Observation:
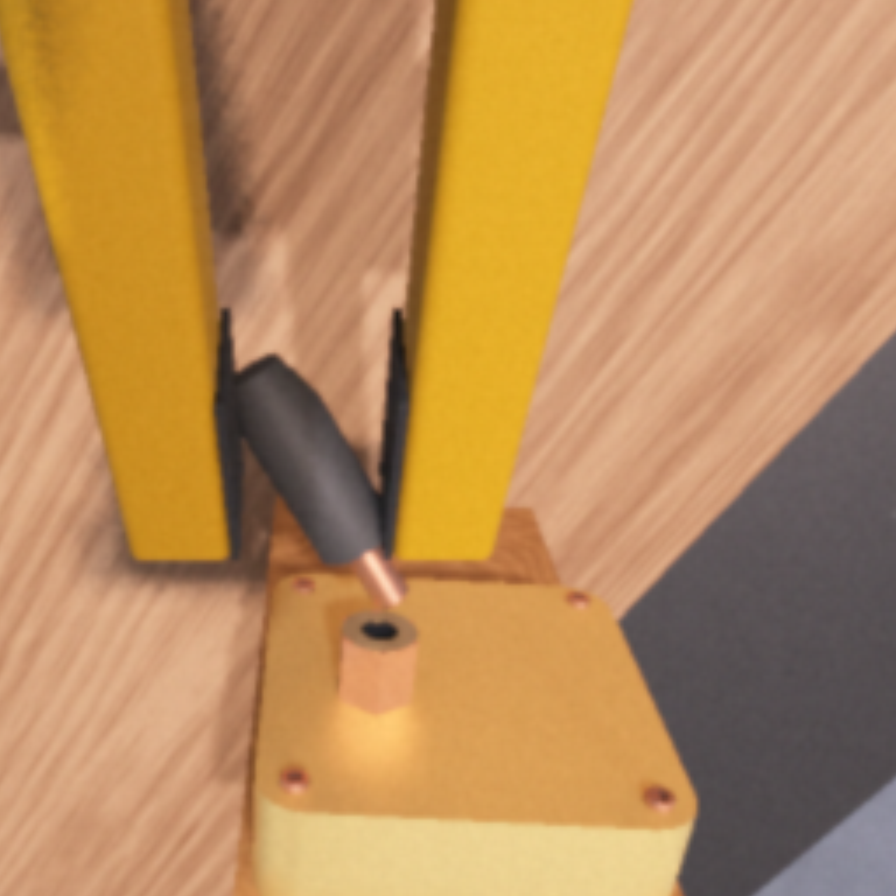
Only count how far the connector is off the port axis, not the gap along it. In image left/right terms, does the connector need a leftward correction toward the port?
Yes
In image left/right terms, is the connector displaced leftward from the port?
No
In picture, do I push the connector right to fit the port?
No
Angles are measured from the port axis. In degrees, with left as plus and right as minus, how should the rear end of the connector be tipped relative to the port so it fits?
-32°
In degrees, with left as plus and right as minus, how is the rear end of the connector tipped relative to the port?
+32°
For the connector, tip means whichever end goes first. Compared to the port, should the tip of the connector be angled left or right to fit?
Left.
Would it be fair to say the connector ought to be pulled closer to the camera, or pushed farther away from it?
pushed
